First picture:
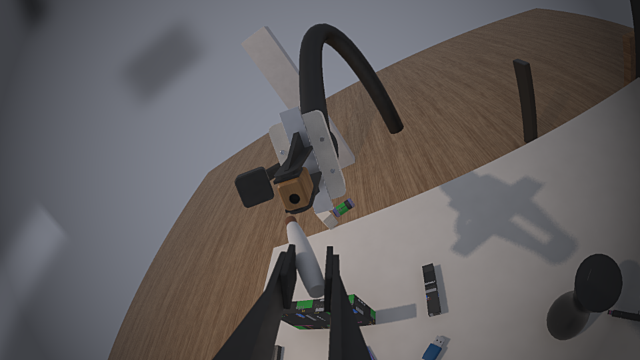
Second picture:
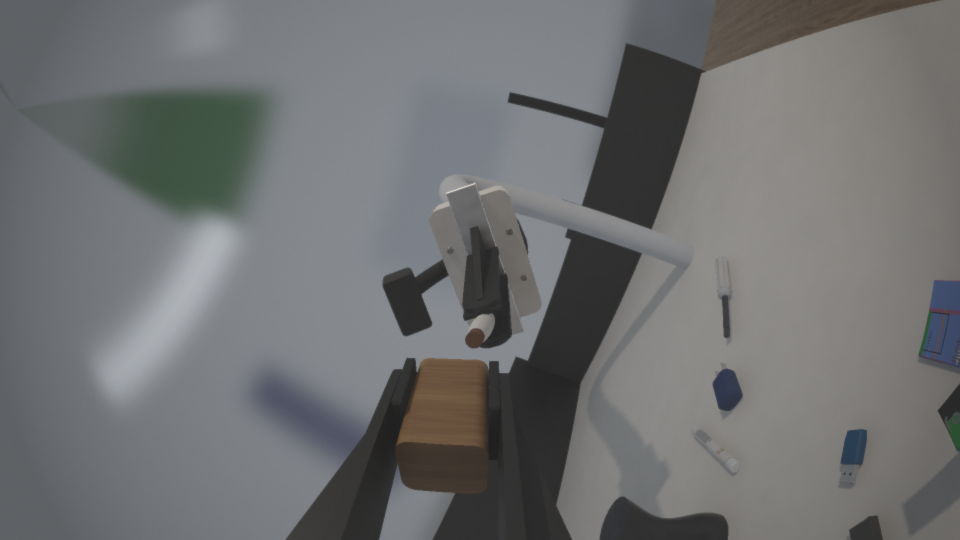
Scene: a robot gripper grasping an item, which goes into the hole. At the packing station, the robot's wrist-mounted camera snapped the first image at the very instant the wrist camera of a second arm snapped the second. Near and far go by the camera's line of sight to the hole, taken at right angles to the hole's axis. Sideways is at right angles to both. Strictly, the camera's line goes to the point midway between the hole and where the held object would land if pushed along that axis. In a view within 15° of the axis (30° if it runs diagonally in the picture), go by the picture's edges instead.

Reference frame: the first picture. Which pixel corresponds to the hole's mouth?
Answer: [294, 198]
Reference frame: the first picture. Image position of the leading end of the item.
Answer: [290, 220]
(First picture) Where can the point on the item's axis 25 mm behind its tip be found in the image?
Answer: [299, 245]
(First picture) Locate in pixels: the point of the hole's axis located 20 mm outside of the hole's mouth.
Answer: [288, 212]
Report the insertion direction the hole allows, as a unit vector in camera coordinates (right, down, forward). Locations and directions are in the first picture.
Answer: [0.07, -0.31, 0.95]
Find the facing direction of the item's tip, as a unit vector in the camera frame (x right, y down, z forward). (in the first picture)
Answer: [-0.27, -0.29, 0.92]
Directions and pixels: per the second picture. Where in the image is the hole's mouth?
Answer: [462, 382]
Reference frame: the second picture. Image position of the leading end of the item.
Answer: [473, 340]
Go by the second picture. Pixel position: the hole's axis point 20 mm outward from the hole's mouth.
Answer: [465, 345]
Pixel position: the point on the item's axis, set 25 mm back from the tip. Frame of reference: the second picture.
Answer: [481, 328]
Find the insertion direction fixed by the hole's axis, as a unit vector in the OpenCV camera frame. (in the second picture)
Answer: [-0.02, 0.33, -0.94]
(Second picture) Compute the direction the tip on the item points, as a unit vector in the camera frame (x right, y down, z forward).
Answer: [-0.11, 0.01, -0.99]
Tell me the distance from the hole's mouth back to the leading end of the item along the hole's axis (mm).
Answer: 26.1
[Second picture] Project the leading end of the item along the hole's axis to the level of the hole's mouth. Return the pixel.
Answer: [470, 386]
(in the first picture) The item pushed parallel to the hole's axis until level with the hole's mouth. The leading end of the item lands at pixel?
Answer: [297, 201]
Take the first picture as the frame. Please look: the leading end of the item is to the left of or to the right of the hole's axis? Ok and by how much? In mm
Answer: 2.6 mm right
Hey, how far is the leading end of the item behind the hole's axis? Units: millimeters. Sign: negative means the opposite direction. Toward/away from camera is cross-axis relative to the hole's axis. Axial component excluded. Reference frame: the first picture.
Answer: 0.8
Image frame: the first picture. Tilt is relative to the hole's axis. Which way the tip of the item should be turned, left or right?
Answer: It should be turned to the right.
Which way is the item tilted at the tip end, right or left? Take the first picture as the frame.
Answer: Left
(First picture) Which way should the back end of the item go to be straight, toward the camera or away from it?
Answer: Away from the camera, by 8°.
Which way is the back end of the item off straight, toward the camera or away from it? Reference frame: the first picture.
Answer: Toward the camera, by 8°.
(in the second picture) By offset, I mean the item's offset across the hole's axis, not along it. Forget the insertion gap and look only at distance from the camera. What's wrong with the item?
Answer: Too far from the camera.
